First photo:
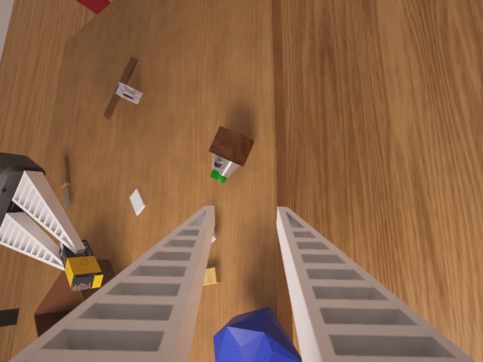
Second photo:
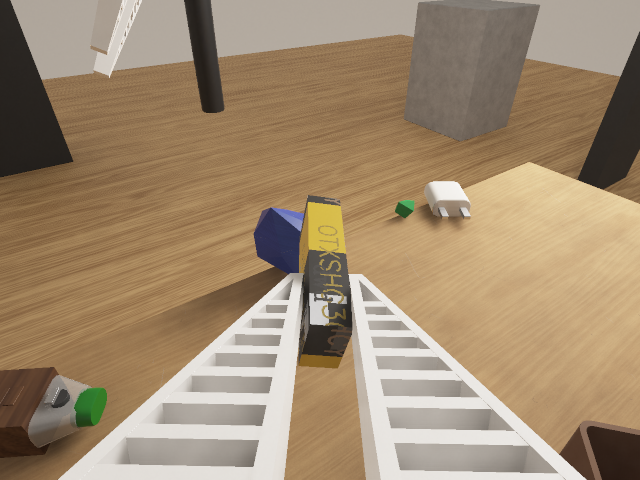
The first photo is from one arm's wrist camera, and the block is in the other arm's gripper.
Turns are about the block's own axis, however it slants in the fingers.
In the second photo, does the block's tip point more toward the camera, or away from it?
away

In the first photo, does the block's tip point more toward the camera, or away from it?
toward

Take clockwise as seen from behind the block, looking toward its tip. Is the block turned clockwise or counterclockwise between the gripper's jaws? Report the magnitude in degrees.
clockwise, 10.1 deg

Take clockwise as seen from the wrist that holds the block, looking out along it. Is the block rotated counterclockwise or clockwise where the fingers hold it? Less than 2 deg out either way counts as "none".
clockwise
